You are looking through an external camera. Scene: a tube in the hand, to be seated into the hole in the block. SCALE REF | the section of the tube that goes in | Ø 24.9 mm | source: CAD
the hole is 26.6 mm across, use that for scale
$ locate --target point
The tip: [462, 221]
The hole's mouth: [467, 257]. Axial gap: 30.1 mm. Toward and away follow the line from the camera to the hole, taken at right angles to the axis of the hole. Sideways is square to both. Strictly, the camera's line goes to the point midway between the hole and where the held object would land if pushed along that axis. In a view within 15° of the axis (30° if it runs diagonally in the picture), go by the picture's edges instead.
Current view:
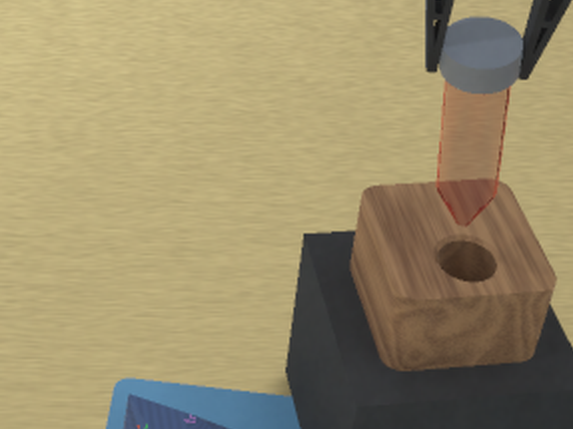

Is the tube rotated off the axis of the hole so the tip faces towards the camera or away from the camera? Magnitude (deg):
Away, 8°
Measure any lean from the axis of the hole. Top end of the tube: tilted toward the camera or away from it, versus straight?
Toward
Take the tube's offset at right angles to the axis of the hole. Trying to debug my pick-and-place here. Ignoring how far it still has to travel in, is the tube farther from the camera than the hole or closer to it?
Closer
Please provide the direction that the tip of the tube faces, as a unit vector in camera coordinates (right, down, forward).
[0.10, 0.72, 0.68]
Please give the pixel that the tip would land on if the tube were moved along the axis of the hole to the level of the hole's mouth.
[451, 270]
